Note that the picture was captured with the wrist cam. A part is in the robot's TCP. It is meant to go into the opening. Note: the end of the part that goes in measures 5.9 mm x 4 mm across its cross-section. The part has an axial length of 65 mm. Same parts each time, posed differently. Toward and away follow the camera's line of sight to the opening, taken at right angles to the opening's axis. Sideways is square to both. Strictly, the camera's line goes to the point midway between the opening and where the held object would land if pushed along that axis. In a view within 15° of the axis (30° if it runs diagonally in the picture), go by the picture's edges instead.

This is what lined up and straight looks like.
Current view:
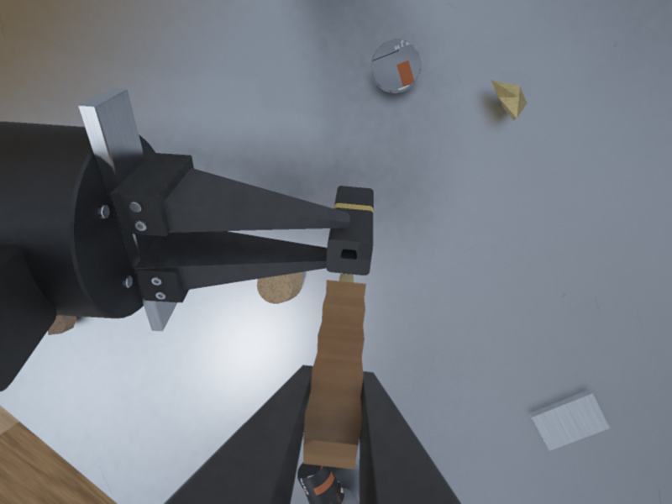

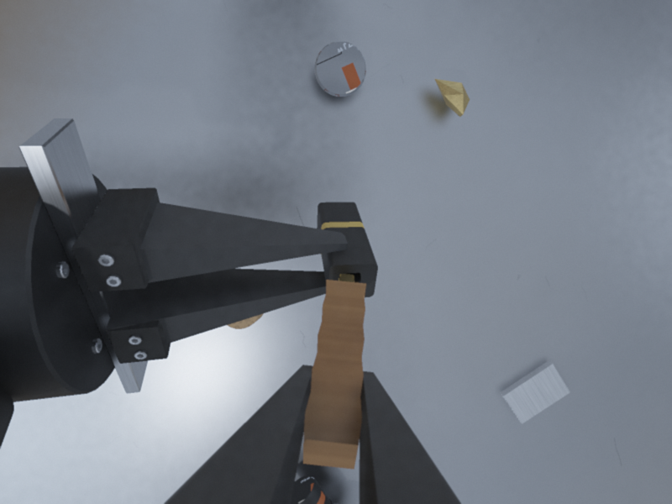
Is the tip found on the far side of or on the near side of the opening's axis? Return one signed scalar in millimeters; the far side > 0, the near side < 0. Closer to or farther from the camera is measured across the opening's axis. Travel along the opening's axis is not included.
-1.3
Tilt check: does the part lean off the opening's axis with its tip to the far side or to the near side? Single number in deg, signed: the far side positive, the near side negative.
3
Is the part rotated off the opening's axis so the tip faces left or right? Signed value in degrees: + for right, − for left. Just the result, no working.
12

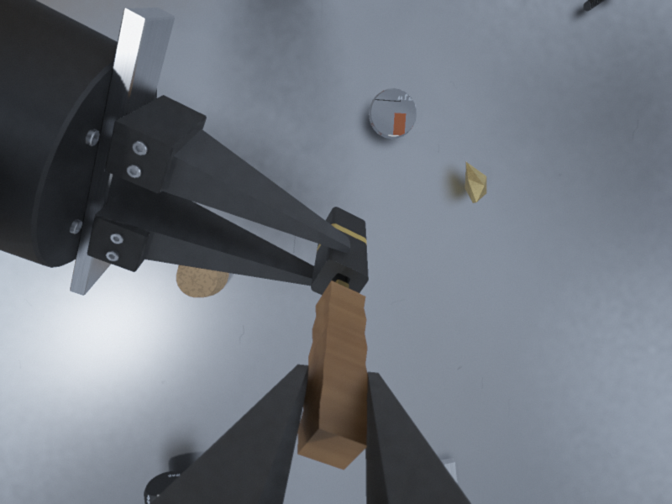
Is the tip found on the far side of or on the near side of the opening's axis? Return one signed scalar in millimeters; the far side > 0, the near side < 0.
0.0
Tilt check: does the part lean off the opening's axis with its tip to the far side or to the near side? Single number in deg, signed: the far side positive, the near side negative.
0
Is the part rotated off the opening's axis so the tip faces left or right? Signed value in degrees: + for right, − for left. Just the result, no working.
0

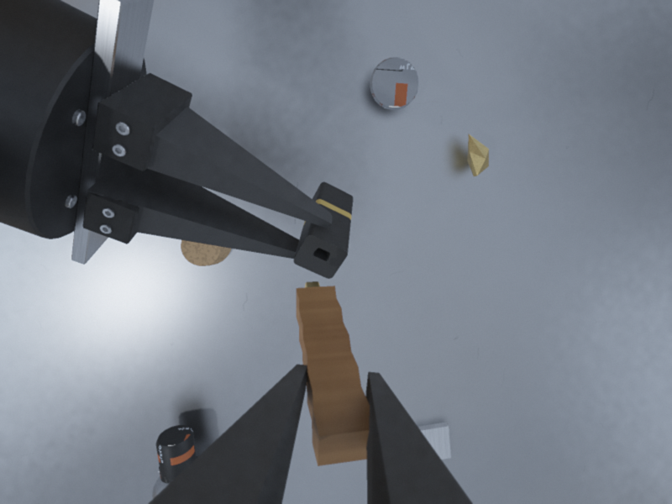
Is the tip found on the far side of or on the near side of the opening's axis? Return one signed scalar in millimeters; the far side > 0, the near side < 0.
3.5
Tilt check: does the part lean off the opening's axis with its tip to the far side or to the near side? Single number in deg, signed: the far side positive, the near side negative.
7
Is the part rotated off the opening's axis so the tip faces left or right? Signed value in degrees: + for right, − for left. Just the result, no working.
-14

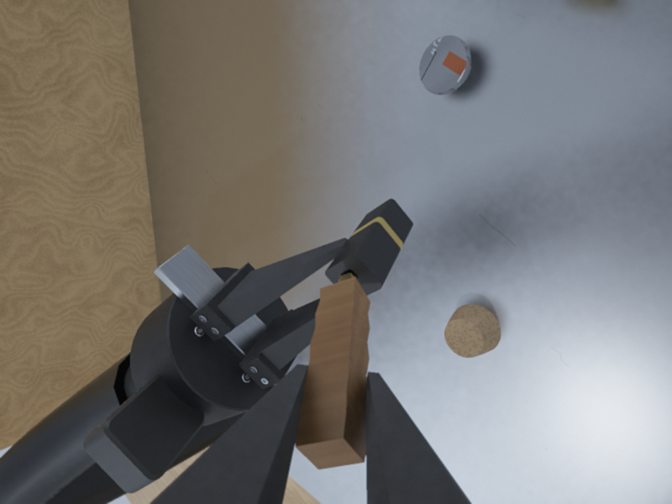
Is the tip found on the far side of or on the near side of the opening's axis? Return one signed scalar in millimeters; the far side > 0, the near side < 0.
-0.1
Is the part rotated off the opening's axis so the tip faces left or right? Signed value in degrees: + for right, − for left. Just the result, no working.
-17
